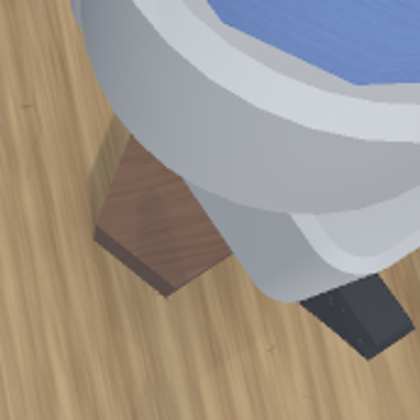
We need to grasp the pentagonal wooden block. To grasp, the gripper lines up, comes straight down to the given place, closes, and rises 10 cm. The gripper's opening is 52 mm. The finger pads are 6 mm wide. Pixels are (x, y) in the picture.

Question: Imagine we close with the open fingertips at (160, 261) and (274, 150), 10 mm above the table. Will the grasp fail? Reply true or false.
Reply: true
